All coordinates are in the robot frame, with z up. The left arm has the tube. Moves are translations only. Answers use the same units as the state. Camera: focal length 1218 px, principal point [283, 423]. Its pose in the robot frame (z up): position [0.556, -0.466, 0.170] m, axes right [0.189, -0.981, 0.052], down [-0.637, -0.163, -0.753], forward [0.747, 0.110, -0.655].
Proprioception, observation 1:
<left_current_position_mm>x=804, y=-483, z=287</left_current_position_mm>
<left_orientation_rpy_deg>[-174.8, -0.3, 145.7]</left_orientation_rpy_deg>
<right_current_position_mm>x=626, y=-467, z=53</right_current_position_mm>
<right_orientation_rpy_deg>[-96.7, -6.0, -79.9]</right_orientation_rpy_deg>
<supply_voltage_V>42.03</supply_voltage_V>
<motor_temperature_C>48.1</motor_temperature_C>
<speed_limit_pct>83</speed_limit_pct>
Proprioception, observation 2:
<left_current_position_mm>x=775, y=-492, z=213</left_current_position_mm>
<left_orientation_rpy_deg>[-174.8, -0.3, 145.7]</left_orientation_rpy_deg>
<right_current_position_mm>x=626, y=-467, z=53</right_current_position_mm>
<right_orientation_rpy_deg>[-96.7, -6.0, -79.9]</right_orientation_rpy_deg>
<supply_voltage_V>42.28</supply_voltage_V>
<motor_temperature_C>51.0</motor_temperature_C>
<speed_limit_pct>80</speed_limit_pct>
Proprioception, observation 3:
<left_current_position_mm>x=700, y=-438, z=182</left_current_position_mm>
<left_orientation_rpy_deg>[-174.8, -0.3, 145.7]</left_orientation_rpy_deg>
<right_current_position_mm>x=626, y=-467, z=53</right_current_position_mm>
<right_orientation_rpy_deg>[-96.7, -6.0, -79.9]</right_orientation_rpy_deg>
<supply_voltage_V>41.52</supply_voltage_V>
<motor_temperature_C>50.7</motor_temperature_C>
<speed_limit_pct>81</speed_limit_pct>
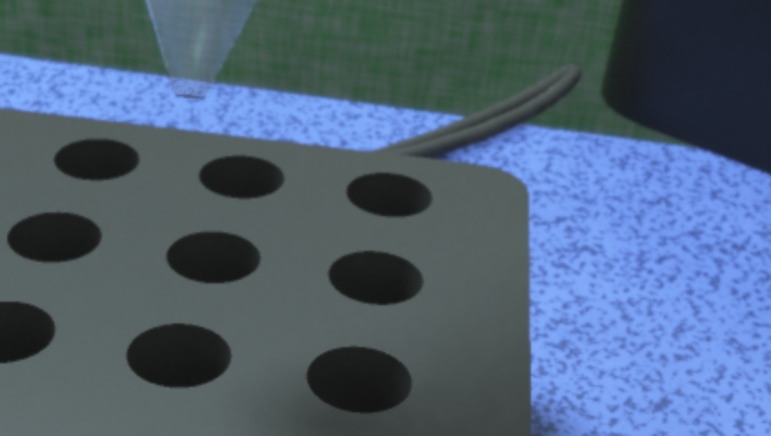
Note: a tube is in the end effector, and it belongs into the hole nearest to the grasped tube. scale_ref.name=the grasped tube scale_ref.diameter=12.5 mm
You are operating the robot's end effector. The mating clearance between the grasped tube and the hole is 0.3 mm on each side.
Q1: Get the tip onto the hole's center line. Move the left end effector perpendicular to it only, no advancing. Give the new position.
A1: x=701, y=-436, z=182
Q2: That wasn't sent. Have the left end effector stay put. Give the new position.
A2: x=700, y=-438, z=182
